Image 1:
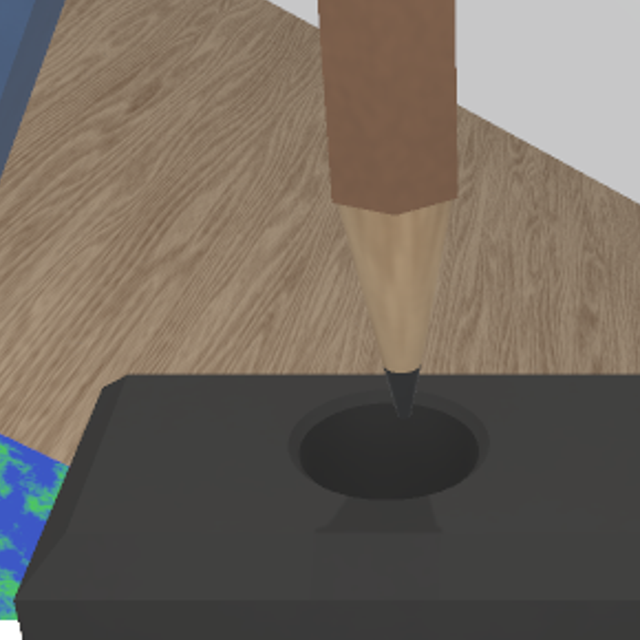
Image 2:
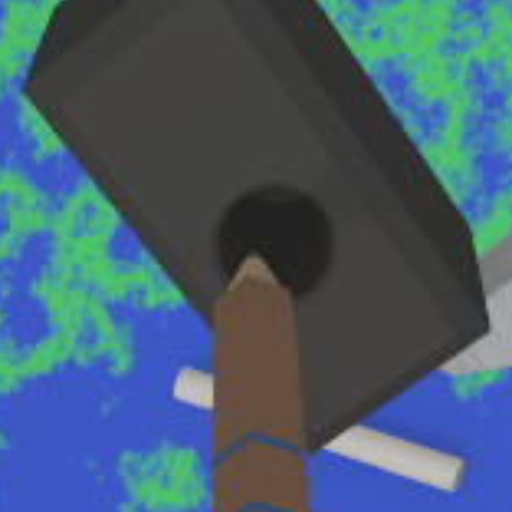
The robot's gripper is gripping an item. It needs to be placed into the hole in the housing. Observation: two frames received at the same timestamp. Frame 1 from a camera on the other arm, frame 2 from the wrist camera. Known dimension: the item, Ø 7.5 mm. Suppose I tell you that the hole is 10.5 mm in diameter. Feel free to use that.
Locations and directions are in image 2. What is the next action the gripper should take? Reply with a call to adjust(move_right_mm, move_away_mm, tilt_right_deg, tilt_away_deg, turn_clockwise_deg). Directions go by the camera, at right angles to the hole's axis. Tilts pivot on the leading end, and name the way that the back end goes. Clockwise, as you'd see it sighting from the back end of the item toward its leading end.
adjust(2.0, -0.5, -2, 0, 0)
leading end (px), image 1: (404, 415)
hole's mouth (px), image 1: (389, 441)
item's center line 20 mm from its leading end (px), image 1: (390, 83)
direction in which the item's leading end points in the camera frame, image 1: [0.03, 0.84, 0.55]
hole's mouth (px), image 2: (275, 247)
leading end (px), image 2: (253, 254)
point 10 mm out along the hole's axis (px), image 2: (273, 289)
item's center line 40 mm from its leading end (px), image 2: (259, 453)
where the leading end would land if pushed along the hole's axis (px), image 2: (253, 252)
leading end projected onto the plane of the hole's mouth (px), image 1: (404, 424)
